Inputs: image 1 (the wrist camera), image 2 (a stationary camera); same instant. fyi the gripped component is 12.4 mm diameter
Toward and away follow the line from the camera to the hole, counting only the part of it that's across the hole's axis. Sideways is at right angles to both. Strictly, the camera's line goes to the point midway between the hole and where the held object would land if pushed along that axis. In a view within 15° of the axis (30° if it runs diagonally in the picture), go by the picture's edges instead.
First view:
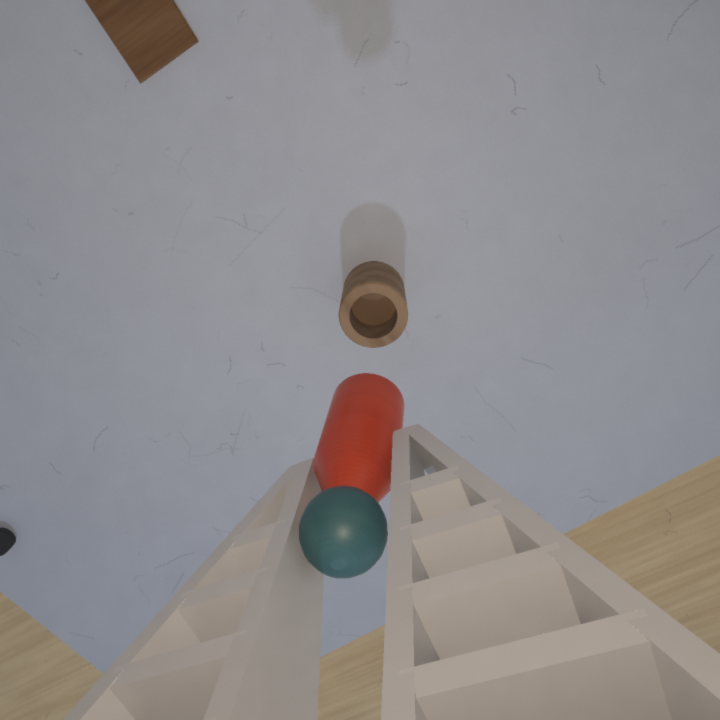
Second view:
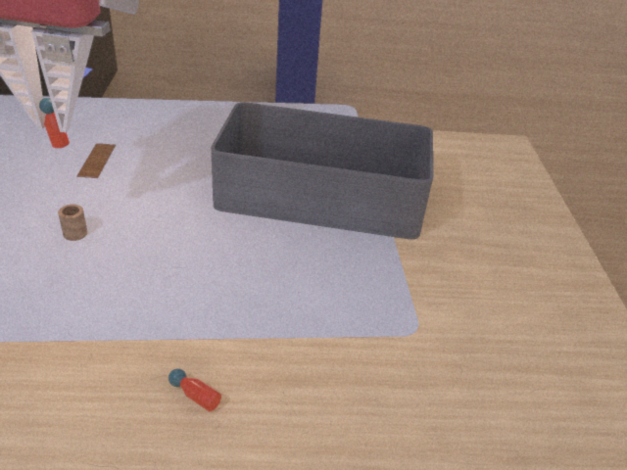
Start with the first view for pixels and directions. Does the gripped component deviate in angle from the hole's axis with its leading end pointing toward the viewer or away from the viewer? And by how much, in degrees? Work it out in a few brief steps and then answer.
Leading end at x=368, y=403
30 mm back along its center line: x=344, y=527
If it were straight, that would be at x=364, y=516
The difference has a component of 12.7 px away from the viewer
At about 6.41 px/mm, that's 12.7 / 6.41 = 2.0 mm
Its back end leans asin(2.0 / 30) = 4° that way, so its leading end points toward the viewer
=> Toward, 4 deg
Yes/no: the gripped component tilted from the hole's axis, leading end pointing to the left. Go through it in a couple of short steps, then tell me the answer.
Leading end at x=368, y=403
30 mm back along its center line: x=344, y=527
If it were straight, that would be at x=364, y=516
The difference has a component of 20.8 px to the left
At about 7.98 px/mm, that's 20.8 / 7.98 = 2.6 mm
Its back end leans asin(2.6 / 30) = 5° that way, so its leading end points to the right
=> No
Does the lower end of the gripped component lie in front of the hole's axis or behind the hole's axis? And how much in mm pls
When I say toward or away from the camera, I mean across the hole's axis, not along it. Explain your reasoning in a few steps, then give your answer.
The first view: leading end at x=368, y=403, hole at x=373, y=316
The second view: leading end at x=60, y=144, hole at x=70, y=210
Let g be the gap along the axis, d the offset away from the first view's camera, and s the offset to the right in the first view
s ≈ -0.5 mm
In the first view it looks 15.0 mm out along the axis: 0.33 g + 0.94 d = 15.0
In the second view it looks 48.1 mm out along the axis: 0.82 g - 0.32 d - 0.47 s = 48.1
Solving: g = 56.8 mm, d = -4.0 mm
=> In front, 4.0 mm
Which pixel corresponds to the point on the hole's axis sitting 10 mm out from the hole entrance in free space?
x=373, y=329
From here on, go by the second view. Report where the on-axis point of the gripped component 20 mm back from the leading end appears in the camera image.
x=52, y=119
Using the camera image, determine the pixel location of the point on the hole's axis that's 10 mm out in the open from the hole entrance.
x=68, y=200
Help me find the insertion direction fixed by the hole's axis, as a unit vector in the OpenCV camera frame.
[-0.07, 0.78, 0.62]
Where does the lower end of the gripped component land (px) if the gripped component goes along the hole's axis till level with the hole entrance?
x=74, y=208
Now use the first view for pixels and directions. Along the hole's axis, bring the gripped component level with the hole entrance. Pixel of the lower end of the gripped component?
x=371, y=301
